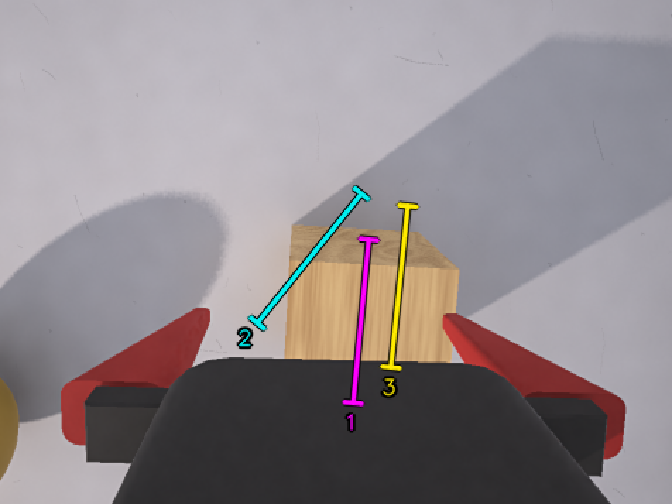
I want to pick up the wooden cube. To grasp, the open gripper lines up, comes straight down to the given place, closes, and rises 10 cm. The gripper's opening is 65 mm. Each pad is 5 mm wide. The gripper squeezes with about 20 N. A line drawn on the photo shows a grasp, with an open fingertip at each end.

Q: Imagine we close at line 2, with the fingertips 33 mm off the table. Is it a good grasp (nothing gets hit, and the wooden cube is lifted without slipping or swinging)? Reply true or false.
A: false
